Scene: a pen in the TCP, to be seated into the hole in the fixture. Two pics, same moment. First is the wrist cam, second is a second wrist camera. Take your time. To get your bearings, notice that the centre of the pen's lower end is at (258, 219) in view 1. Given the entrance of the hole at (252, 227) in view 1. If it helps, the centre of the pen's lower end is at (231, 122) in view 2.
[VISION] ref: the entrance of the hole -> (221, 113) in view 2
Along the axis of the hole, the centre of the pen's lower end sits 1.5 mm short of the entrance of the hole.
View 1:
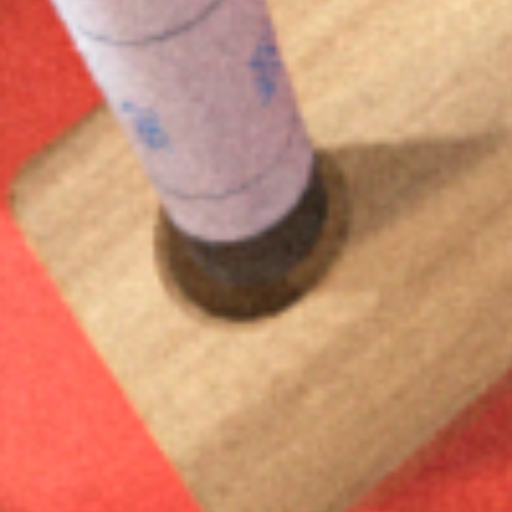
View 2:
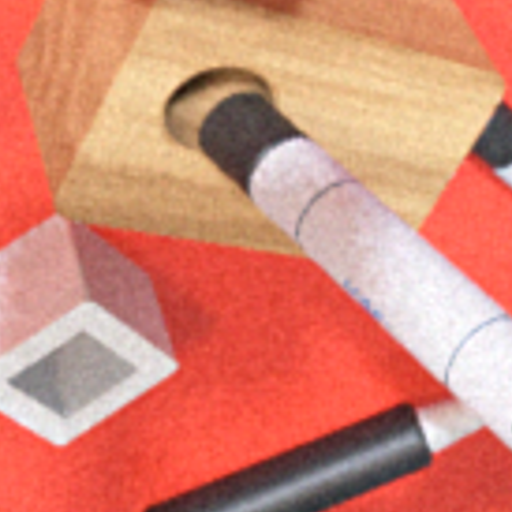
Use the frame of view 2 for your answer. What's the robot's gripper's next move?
Swing the pen's tail end 17° left and 4° toward the camera, pivoting on its leading end. Then slide it straight in.

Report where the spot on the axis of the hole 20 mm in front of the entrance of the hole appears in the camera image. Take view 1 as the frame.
(170, 231)

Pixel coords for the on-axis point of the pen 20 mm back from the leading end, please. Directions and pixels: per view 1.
(223, 135)

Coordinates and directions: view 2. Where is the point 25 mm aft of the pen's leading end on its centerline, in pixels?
(343, 226)

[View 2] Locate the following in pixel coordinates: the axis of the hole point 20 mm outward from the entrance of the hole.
(261, 211)

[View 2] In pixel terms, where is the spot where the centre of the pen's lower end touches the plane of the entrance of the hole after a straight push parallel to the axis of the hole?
(228, 115)

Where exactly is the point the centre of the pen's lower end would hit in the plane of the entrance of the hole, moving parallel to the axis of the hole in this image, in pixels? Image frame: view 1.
(264, 218)

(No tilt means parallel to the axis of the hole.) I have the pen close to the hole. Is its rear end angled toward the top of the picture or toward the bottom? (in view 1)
Top

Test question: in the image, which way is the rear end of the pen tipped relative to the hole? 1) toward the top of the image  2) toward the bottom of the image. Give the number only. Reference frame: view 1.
1

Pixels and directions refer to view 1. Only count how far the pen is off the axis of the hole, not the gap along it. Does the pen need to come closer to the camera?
No.

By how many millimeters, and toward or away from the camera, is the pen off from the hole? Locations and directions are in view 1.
0.8 mm toward the camera.
